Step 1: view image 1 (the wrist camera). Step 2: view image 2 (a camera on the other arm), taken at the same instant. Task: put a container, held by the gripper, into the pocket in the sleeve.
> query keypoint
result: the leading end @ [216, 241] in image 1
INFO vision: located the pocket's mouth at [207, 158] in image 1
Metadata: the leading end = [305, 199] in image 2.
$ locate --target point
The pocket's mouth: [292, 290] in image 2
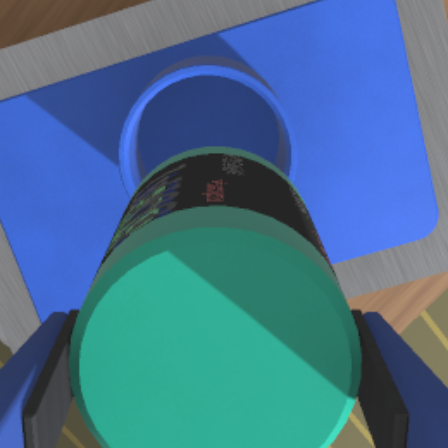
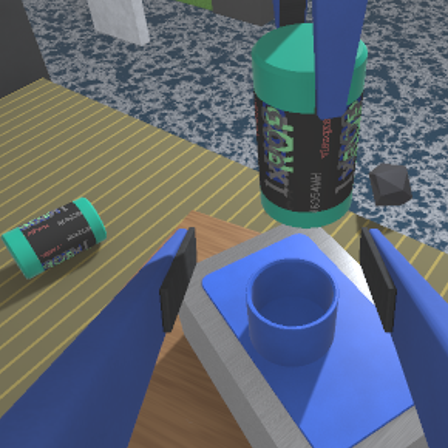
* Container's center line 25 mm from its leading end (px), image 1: [216, 269]
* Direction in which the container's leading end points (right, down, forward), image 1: [0.00, -0.37, 0.93]
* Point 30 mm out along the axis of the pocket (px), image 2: [292, 259]
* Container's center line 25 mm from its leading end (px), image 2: [306, 162]
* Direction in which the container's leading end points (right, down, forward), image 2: [0.02, 0.69, 0.73]
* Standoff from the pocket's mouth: 73.0 mm
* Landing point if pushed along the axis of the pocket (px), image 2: [303, 284]
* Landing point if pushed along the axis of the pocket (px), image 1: [216, 184]

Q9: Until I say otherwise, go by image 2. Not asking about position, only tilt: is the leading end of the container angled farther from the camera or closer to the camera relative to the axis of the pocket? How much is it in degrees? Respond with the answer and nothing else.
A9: 0°

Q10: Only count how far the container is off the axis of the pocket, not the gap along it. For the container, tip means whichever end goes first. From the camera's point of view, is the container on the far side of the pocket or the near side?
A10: The far side

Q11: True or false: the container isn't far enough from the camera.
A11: False
